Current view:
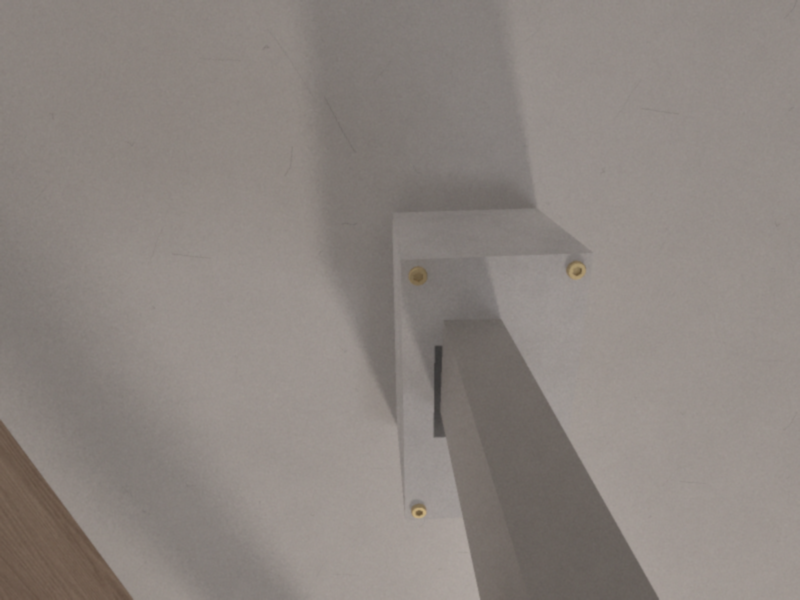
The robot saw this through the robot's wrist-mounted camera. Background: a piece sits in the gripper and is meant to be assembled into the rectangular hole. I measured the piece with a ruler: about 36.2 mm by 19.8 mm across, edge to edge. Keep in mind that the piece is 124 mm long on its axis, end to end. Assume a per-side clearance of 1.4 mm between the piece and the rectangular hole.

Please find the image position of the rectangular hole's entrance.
(465, 392)
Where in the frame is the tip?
(469, 366)
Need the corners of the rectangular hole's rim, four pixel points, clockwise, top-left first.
(434, 345), (499, 342), (493, 434), (433, 437)
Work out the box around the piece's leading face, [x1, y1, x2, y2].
[440, 319, 501, 411]
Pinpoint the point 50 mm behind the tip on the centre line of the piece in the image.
(501, 458)
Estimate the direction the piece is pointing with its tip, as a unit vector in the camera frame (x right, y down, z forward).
[-0.05, -0.37, 0.93]
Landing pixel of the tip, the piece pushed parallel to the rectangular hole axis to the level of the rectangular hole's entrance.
(469, 365)
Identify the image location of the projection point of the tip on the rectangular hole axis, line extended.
(465, 393)
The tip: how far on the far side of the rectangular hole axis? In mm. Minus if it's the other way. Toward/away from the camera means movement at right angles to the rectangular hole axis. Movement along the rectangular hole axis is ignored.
-10.2
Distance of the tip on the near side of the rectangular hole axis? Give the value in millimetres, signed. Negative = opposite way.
10.2
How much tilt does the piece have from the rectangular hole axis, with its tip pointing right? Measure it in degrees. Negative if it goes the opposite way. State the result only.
0
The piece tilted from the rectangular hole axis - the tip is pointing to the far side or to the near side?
far side
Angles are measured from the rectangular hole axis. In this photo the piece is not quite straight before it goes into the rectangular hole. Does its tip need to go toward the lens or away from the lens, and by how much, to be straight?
Toward the lens, 2°
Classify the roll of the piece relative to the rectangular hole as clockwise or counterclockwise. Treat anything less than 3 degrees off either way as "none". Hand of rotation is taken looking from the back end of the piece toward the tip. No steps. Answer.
none
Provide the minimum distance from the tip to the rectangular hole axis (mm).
11.1 mm
